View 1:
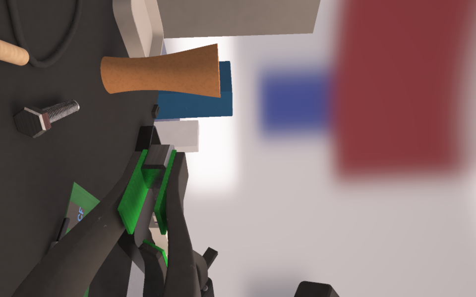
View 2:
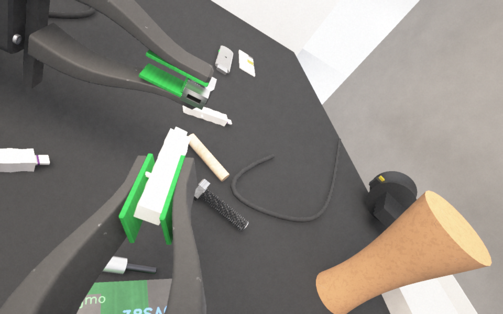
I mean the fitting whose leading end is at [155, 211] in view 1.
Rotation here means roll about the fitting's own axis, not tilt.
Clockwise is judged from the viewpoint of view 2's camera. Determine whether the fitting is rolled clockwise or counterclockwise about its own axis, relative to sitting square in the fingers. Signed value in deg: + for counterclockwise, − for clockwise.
-29
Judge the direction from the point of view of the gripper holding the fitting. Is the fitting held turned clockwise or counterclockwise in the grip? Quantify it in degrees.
29 degrees clockwise
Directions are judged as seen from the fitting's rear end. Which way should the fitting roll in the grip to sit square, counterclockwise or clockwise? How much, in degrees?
29 degrees counterclockwise
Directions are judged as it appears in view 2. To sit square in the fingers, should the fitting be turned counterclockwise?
Yes
